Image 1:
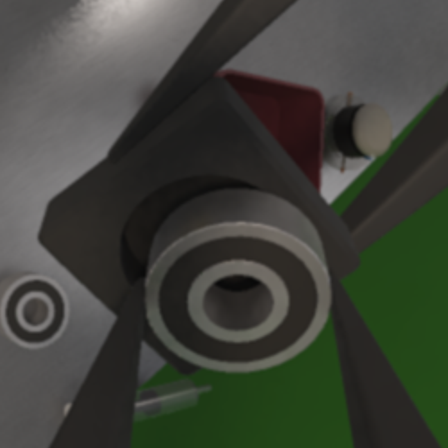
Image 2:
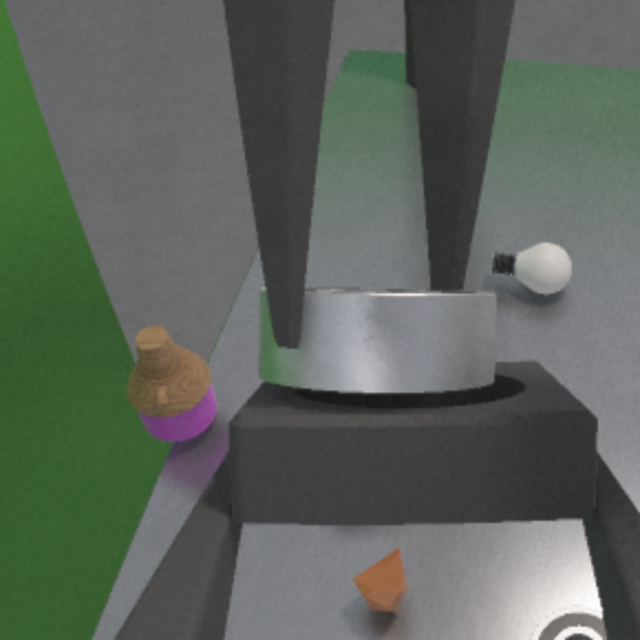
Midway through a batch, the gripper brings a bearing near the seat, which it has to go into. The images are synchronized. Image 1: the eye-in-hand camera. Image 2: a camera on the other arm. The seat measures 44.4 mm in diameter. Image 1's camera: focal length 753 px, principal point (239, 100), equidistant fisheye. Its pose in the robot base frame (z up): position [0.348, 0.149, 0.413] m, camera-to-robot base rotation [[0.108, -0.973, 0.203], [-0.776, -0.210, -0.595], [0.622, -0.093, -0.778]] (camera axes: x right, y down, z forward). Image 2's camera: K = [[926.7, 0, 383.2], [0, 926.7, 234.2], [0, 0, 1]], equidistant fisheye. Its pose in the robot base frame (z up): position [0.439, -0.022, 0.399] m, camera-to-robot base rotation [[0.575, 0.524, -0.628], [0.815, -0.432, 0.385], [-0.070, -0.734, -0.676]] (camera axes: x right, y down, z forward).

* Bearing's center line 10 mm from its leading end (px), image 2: (377, 323)
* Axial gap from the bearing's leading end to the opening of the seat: 2.5 mm
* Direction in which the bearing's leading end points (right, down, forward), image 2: [-0.02, 1.00, -0.04]
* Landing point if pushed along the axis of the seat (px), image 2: (376, 390)
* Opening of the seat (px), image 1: (207, 253)
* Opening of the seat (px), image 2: (409, 386)
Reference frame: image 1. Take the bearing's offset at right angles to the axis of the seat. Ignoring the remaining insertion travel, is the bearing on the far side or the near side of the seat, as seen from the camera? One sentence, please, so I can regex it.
It is on the far side.
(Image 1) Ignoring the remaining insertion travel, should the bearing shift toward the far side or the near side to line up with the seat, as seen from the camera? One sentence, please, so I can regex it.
It should shift toward the near side.
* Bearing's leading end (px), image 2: (376, 377)
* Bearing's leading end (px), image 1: (236, 265)
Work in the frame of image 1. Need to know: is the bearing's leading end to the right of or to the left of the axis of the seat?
Right
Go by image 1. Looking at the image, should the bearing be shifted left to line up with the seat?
Yes
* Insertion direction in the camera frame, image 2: [0.01, 1.00, 0.01]
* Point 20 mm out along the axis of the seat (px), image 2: (408, 281)
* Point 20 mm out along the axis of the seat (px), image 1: (211, 300)
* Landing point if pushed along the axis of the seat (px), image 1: (236, 259)
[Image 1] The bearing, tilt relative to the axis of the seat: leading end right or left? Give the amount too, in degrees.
Right, 3°
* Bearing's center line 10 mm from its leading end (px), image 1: (237, 288)
